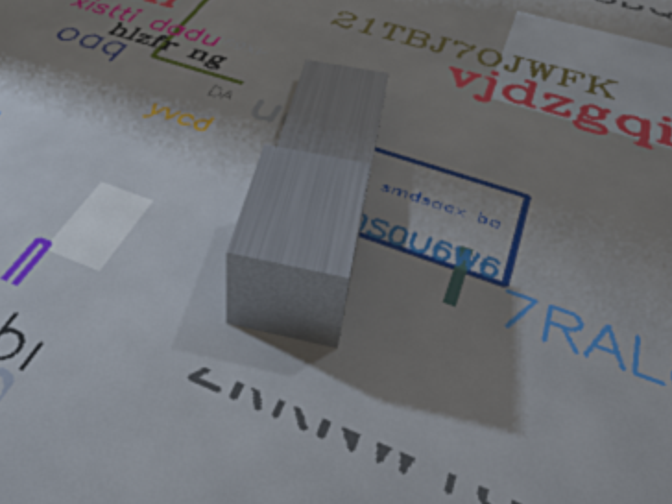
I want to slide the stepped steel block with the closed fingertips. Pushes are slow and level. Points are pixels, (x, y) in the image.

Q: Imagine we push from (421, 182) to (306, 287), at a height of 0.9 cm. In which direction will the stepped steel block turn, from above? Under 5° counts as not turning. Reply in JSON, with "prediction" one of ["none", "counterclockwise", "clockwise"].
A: {"prediction": "clockwise"}
